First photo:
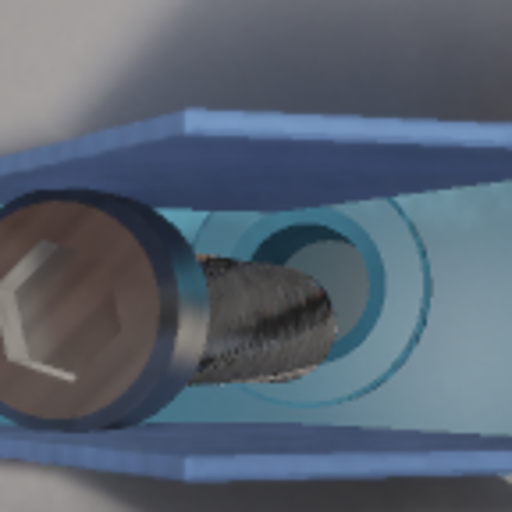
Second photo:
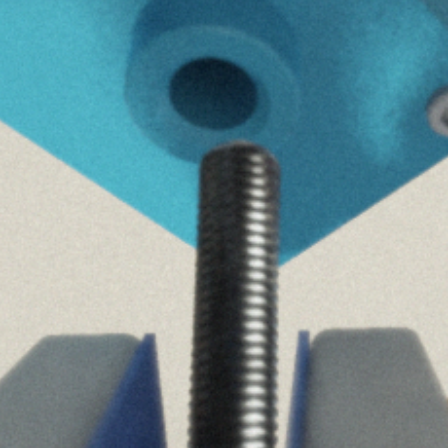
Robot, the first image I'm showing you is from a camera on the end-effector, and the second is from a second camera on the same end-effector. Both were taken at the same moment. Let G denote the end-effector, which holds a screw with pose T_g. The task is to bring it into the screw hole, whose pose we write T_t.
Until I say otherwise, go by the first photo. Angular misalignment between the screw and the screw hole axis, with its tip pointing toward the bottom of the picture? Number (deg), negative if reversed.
0
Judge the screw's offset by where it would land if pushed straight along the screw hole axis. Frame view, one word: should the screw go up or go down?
up
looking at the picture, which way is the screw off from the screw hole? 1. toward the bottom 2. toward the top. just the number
1
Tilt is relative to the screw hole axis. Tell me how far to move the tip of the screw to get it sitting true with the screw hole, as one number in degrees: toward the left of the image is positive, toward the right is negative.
10°
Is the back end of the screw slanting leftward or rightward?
It slants leftward.
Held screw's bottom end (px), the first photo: [282, 324]
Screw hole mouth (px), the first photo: [304, 285]
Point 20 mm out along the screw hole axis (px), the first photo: [279, 275]
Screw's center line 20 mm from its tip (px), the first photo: [194, 319]
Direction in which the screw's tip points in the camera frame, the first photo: [0.36, 0.00, 0.93]
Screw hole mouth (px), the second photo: [212, 103]
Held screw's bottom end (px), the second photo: [240, 164]
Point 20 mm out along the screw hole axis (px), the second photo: [202, 253]
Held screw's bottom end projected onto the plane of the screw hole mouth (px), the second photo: [242, 110]
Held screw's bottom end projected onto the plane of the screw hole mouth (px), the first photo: [291, 326]
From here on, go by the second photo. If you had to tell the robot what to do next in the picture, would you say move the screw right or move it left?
I'd say move it left.
